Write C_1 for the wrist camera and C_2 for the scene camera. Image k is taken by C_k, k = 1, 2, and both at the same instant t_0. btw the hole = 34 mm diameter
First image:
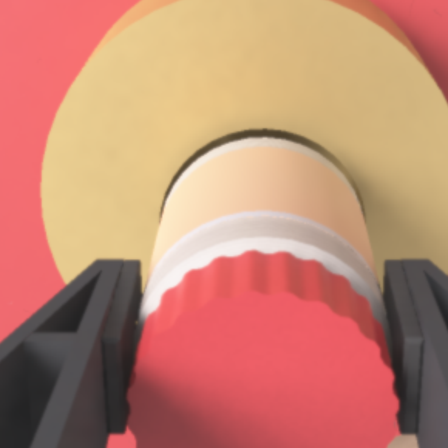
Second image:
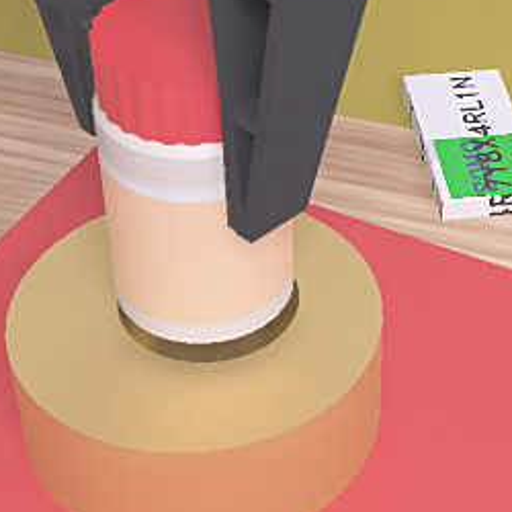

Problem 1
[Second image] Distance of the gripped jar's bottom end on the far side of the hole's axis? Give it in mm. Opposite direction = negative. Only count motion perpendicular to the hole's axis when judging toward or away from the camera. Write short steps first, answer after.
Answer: The second image: leading end at [206, 289], hole at [209, 298]
The first image: leading end at [262, 232], hole at [262, 229]
Let g be the gap along the axis, d the offset away from the second image's camera, and s the offset to the right in the second image
s ≈ -0.4 mm
In the second image it looks 1.8 mm out along the axis: 0.73 g + 0.69 d = 1.8
In the first image it looks 0.0 mm across the axis (right is positive): 0.78 d - 0.63 s = 0.0
Solving: g = 2.8 mm, d = -0.3 mm
=> -0.3
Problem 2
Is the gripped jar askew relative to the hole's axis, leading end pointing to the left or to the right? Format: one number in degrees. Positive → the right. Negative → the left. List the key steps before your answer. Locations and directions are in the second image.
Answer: Leading end at [206, 289]
50 mm back along its center line: [189, 71]
If it were straight, that would be at [189, 71]
The difference has a component of 0.0 px to the left
At about 6.11 px/mm, that's 0.0 / 6.11 = 0.0 mm
Its tail end leans asin(0.0 / 50) = 0° that way
=> 0
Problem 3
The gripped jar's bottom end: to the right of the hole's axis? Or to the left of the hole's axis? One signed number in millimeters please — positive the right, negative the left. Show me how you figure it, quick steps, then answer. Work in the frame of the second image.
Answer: Leading end at [206, 289], hole at [209, 298]
Gap along the axis ≈ 2.7 mm
Pushed straight in, it lands at [207, 299]
Its miss has a component of 2.2 px to the left
Scale that way ≈ 5.37 px/mm
Offset = 2.2 / 5.37 = 0.4 mm
=> -0.4
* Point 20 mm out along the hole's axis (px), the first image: [262, 277]
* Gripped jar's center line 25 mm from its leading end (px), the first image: [262, 295]
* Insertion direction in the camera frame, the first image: [0.00, -0.41, 0.91]
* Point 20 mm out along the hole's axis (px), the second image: [203, 218]
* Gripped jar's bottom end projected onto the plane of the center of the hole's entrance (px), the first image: [262, 226]
